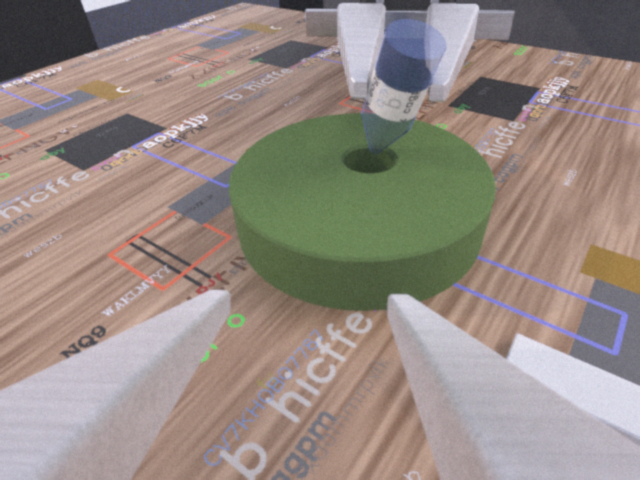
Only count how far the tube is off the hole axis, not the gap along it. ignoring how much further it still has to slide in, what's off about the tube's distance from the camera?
it's too far
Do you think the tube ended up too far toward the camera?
No
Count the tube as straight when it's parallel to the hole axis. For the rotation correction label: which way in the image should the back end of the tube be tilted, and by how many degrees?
Left, 12°
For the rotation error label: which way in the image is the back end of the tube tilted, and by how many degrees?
Right, 12°
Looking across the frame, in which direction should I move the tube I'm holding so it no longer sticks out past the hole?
To the left.
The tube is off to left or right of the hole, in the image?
Right
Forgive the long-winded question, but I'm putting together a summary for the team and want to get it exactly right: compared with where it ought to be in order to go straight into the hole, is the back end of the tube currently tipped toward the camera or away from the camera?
Toward
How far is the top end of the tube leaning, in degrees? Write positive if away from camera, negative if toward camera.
-17°
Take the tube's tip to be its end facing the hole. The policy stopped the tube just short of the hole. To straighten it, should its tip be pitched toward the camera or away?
Its tip should be pitched toward the camera.
